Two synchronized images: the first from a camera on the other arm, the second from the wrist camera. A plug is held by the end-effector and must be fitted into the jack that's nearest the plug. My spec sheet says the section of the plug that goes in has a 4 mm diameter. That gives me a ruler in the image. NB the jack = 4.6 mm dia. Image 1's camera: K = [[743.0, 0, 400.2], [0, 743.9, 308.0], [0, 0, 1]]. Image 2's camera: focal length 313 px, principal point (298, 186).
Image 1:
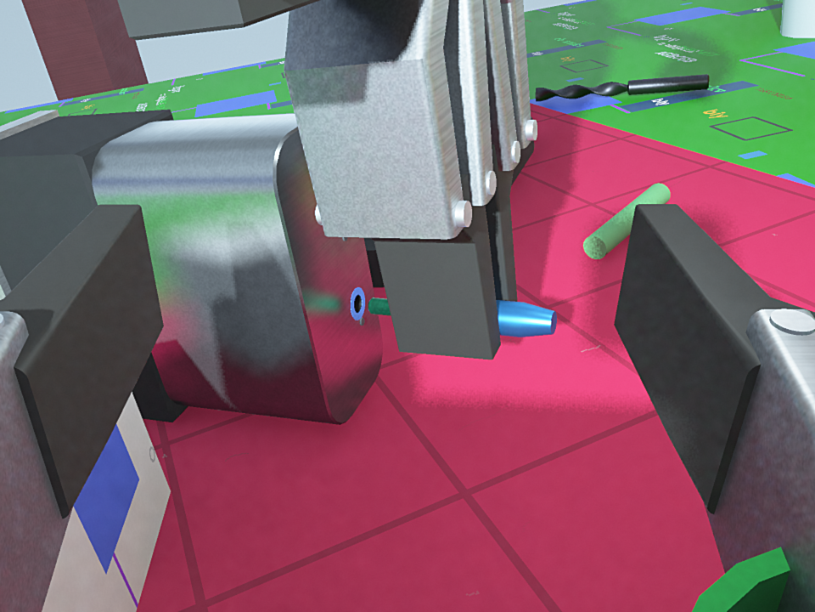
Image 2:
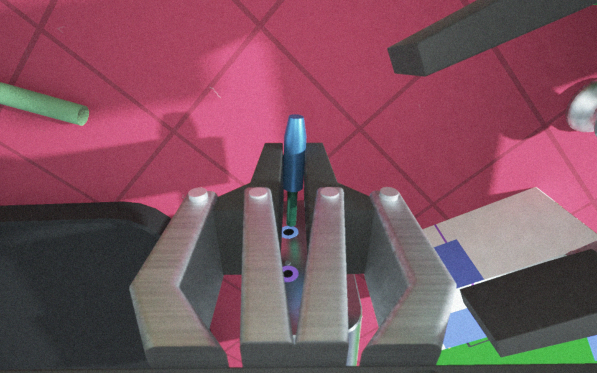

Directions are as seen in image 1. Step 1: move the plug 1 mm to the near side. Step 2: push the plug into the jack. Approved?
No. That move goes the wrong way. Tilt the plug's tail end 2° toward the top of the picture and 4° to the far side, pivoting on its tip. Shift the plug 1 mm to the far side. Then guide it straight in.
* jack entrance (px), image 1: (357, 303)
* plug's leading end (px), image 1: (370, 305)
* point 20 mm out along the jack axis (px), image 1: (434, 307)
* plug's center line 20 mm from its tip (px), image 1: (446, 312)
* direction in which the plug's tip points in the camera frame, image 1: [-0.89, -0.08, 0.44]
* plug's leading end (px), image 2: (291, 224)
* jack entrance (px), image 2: (288, 232)
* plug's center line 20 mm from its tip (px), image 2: (293, 182)
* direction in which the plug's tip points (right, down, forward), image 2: [-0.05, 0.86, 0.51]
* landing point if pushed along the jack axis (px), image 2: (291, 232)
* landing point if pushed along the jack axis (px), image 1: (355, 304)
